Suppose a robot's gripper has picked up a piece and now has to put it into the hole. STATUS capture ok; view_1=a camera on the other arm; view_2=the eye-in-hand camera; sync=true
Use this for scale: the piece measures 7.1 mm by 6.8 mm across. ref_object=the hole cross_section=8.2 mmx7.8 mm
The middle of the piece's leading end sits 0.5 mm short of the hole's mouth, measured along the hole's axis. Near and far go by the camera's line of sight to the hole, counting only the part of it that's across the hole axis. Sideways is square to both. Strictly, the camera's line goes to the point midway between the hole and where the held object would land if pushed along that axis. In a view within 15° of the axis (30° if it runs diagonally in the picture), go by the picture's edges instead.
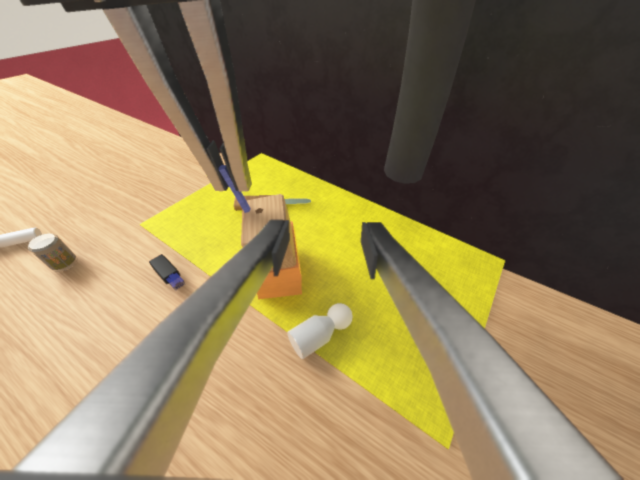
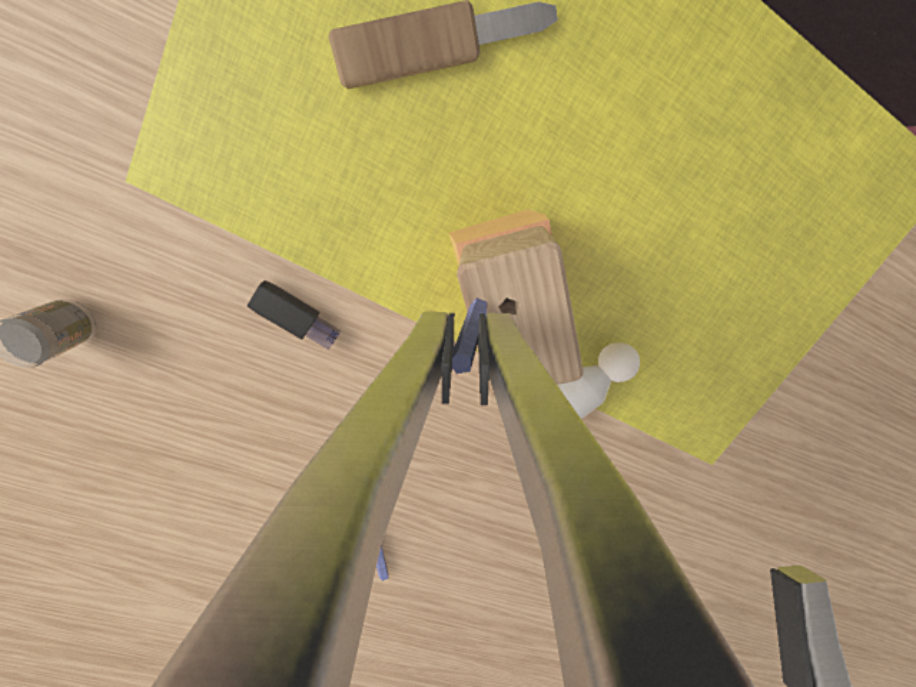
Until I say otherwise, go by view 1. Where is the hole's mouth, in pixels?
[259, 210]
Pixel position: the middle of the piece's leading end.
[247, 210]
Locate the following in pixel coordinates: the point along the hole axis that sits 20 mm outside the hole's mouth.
[252, 193]
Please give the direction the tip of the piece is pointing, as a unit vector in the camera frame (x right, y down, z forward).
[0.22, 0.63, 0.75]
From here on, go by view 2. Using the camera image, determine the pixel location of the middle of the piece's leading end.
[479, 306]
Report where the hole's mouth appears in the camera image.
[508, 307]
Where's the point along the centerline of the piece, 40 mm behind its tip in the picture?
[464, 351]
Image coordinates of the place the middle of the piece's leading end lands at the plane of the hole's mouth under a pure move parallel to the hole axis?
[479, 306]
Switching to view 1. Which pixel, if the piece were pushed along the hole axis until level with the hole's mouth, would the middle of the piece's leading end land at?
[247, 210]
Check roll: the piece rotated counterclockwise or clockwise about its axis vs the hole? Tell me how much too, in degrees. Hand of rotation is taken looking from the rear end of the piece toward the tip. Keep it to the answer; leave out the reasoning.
0°
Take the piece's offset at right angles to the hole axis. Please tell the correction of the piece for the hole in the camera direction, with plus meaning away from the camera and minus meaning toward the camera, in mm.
-6.1 mm
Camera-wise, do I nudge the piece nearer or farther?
nearer
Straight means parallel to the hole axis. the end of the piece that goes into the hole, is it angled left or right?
right
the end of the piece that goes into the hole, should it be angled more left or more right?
left
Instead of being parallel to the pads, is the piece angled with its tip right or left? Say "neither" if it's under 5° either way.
right
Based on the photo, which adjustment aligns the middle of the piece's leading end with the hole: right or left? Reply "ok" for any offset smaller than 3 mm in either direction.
right
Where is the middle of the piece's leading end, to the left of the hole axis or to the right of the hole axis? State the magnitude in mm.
left, 9.9 mm
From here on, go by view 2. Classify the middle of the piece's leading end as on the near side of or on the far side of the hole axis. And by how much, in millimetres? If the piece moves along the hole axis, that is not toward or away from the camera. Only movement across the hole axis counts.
near side, 1.5 mm
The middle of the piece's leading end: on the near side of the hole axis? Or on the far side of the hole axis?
near side
